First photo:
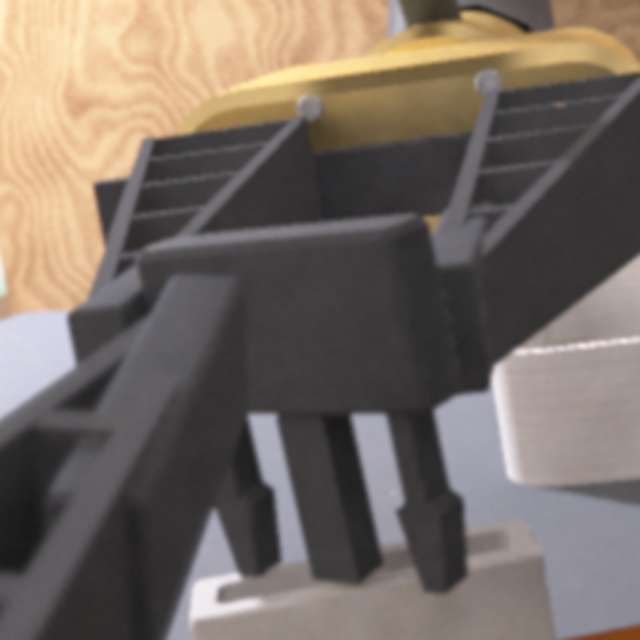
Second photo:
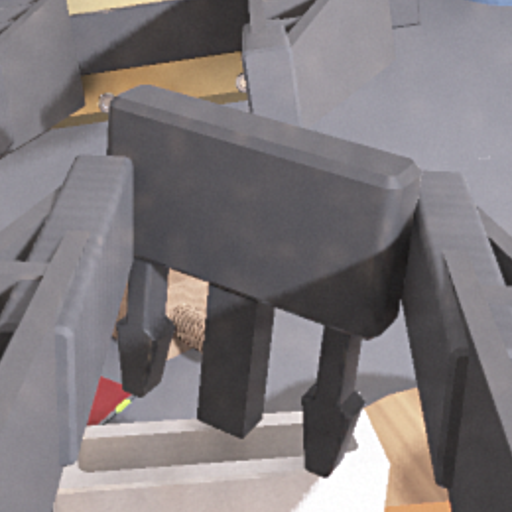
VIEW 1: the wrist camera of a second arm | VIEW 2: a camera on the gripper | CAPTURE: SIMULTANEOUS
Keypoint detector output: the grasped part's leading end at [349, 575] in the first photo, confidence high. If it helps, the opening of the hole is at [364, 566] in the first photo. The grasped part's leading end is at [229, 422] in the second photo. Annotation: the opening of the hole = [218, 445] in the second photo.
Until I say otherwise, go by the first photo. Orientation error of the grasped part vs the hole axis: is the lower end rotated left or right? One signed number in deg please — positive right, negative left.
+2

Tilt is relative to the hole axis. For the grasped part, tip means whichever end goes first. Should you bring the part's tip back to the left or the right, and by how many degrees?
The left, 2°

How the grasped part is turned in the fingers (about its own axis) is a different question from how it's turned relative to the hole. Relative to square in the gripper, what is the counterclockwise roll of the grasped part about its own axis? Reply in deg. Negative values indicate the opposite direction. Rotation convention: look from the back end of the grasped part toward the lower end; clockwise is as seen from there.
-27
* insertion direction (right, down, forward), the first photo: [0.16, 0.97, 0.18]
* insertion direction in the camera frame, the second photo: [-0.04, 0.92, 0.39]
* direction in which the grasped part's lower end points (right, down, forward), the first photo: [0.20, 0.96, 0.18]
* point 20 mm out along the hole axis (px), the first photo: [334, 396]

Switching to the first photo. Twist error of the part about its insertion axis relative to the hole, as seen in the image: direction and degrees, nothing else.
clockwise 40°

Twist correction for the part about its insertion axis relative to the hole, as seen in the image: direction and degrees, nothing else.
counterclockwise 40°
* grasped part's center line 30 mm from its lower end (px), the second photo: [251, 200]
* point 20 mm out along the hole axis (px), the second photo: [226, 299]

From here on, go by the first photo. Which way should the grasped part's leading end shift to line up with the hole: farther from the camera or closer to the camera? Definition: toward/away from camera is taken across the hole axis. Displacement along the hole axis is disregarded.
farther

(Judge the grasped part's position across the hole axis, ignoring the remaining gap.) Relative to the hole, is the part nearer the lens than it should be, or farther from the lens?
Nearer
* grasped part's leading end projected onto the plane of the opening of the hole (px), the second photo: [229, 426]
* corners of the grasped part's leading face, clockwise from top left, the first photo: [236, 576], [263, 558], [471, 574], [446, 595]
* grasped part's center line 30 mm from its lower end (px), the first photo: [290, 314]
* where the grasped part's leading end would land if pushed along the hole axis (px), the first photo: [350, 580]

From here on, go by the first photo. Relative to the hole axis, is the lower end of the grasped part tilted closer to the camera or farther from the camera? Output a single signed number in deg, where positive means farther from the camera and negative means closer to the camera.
0

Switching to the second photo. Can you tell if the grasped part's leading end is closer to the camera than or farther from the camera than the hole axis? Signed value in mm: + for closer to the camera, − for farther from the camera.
-3.7

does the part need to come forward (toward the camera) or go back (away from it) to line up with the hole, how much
forward, 3.7 mm
